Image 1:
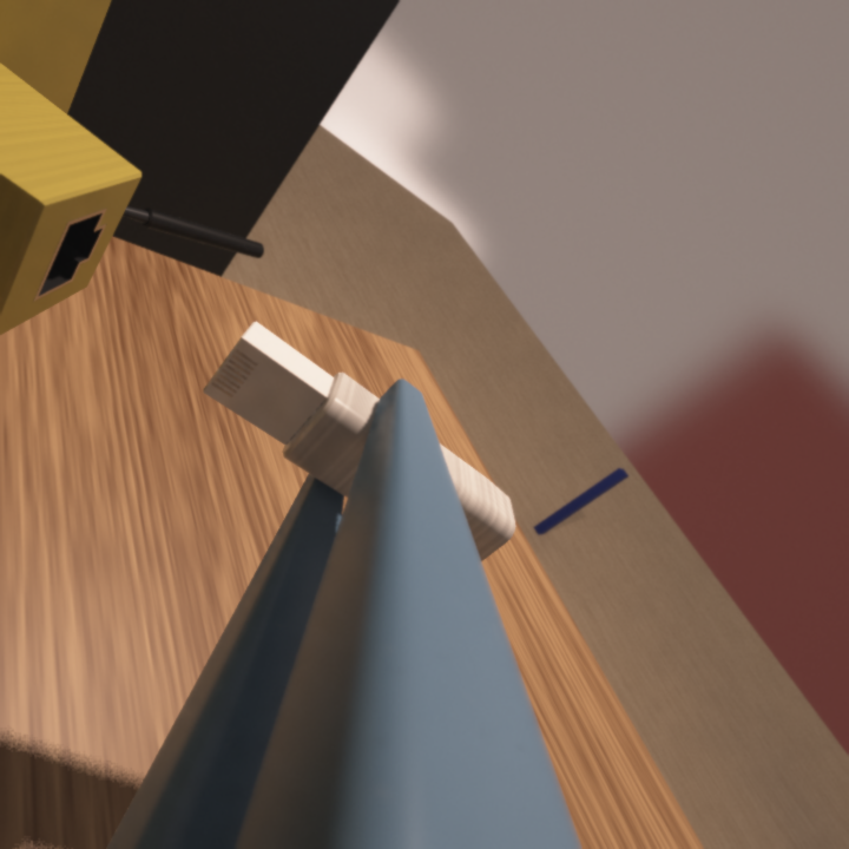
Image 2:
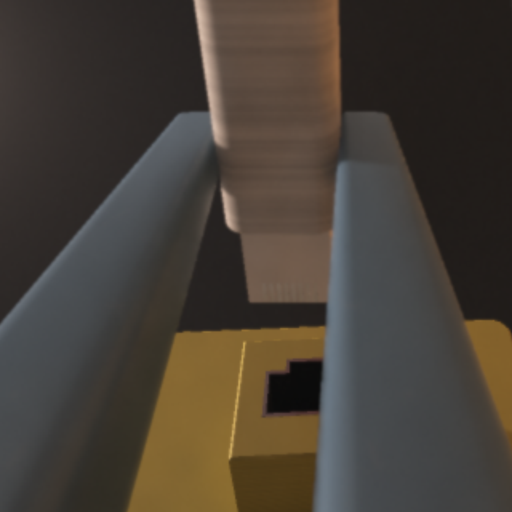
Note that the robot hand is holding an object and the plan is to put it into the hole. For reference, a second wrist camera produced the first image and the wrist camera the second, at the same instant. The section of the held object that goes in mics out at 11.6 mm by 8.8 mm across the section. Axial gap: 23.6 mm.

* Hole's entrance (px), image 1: x=70, y=254
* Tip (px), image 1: x=228, y=355
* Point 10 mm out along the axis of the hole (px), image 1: x=140, y=301
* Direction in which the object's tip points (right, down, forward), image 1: [-0.75, -0.56, -0.35]
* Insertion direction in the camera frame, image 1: [-0.75, -0.56, -0.35]
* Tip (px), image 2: x=293, y=286
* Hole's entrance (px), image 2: x=305, y=391
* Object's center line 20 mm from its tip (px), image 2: x=284, y=174
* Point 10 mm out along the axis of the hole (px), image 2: x=302, y=350
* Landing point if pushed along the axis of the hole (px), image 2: x=301, y=390
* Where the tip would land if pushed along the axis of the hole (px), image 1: x=73, y=249

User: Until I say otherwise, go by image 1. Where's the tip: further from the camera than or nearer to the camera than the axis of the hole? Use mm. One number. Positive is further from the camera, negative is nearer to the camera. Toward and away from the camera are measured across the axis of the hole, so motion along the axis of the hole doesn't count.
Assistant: -0.1

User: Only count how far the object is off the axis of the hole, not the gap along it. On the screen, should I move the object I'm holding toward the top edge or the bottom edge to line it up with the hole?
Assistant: bottom

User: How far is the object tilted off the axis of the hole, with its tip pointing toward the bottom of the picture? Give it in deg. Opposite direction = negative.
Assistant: 0

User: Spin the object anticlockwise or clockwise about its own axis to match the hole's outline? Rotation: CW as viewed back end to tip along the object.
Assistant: Anticlockwise
